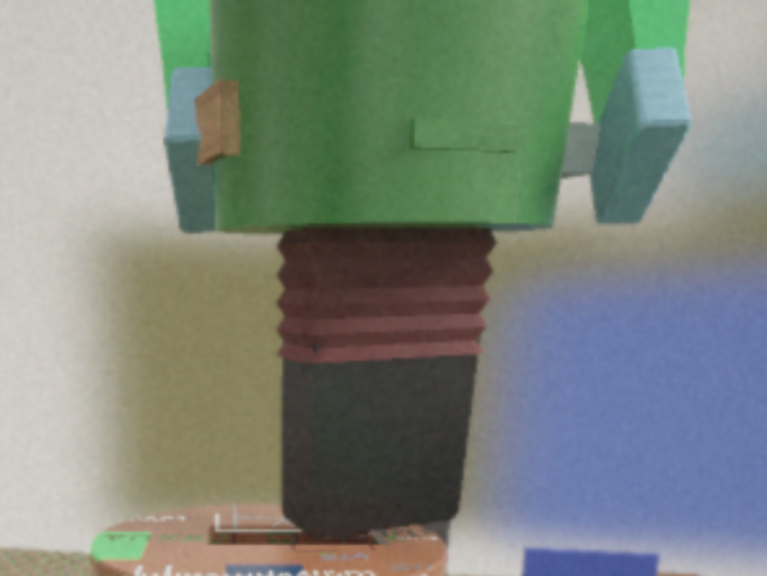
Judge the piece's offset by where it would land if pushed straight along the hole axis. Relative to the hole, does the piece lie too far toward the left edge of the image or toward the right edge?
It lies too far toward the right edge.
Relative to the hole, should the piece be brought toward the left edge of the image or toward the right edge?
It should be brought toward the left edge.
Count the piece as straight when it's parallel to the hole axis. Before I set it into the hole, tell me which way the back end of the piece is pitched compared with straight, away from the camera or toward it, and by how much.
Toward the camera by 5.8°
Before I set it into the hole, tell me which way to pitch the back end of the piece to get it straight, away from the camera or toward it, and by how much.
Away from the camera by 5.8°
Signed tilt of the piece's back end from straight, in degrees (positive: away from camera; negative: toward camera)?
-5.8°
